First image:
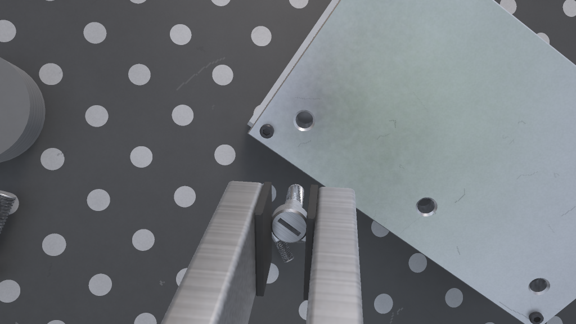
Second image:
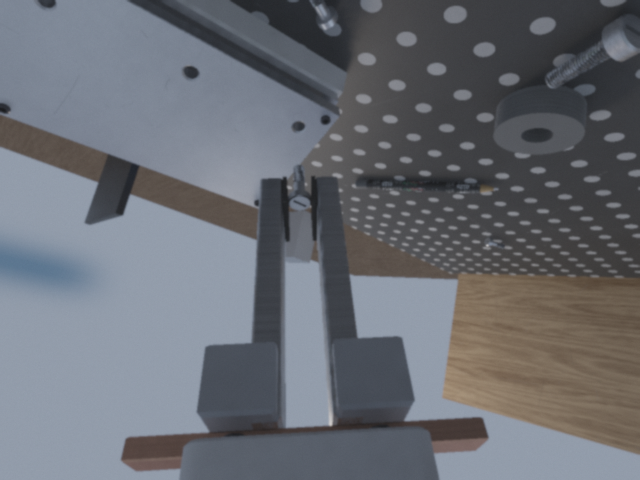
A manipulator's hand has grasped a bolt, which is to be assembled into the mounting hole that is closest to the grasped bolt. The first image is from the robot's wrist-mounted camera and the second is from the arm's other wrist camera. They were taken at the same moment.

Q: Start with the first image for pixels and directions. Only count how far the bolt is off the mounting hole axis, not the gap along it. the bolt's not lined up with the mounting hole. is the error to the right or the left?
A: to the right
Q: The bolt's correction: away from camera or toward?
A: Toward the camera.
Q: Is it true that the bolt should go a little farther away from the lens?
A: No
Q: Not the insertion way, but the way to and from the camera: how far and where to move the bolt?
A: 10 mm closer to the camera
